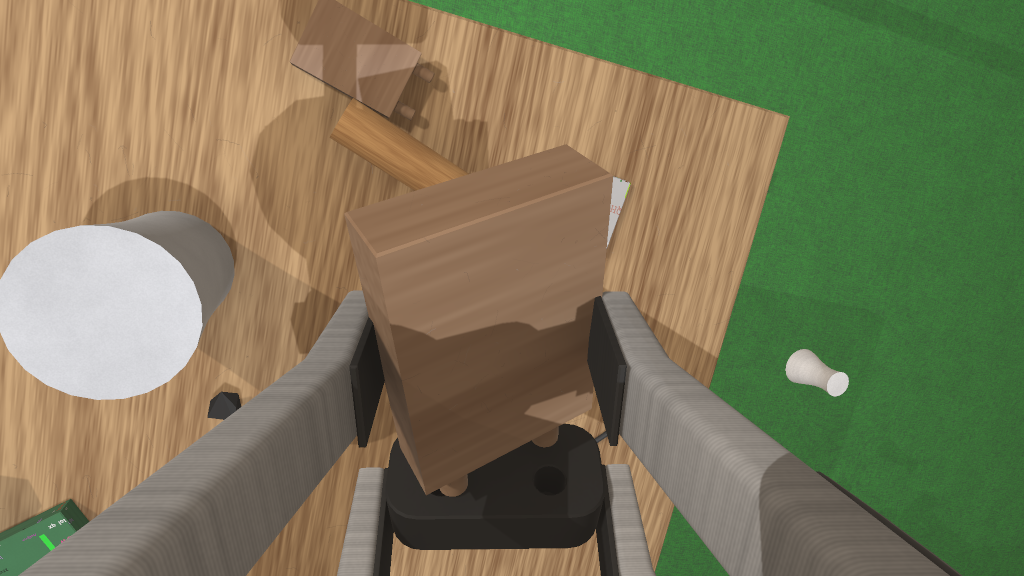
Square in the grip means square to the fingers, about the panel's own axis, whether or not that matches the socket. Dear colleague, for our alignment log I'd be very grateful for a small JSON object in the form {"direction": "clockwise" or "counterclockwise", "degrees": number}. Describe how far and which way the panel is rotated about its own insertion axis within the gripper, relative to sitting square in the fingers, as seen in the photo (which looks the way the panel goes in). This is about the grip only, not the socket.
{"direction": "counterclockwise", "degrees": 29}
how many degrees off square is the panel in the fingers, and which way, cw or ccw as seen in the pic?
29° ccw
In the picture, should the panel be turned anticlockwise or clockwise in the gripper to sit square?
clockwise
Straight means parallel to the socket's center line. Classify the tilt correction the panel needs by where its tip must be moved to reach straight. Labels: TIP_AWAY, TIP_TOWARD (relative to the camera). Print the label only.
TIP_AWAY
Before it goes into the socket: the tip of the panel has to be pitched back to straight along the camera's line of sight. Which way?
Away from the lens
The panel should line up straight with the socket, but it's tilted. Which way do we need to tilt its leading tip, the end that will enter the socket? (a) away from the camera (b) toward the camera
a
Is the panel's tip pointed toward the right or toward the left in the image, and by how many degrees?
Toward the right, 3°
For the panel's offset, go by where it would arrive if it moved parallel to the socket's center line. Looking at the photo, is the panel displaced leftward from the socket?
No
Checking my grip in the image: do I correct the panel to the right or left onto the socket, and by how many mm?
Left, 0.9 mm
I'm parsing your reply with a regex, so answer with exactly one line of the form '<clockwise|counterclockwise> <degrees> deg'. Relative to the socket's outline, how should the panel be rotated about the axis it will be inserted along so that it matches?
clockwise 29 deg
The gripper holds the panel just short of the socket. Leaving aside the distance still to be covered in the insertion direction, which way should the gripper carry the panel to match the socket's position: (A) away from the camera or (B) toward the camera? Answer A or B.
B
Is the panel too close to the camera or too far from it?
Too far
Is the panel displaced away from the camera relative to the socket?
Yes
